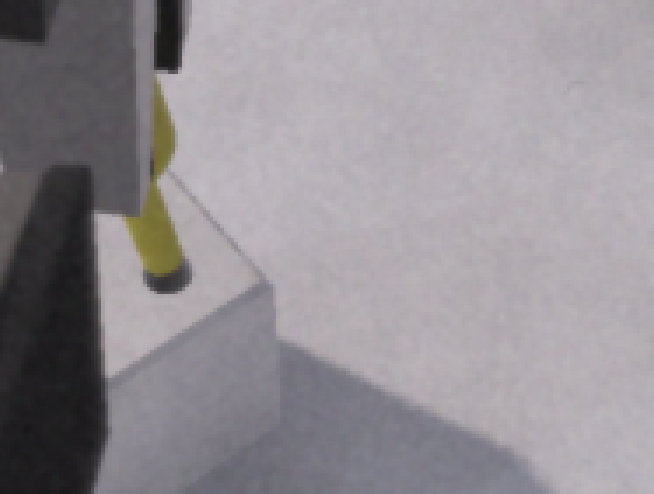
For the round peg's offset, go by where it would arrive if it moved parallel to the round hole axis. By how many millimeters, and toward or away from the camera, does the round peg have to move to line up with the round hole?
1.9 mm away from the camera.

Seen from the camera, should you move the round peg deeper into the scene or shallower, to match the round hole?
Deeper

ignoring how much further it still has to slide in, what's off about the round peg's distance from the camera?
it's too close

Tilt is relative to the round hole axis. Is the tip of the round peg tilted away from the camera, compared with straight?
Yes

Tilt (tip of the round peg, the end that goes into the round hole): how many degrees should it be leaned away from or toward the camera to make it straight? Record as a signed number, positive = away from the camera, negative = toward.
-4°

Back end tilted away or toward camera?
toward

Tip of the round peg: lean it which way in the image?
Left

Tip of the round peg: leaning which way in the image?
Right

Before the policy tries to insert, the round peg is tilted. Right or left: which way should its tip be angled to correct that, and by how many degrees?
Left, 7 degrees
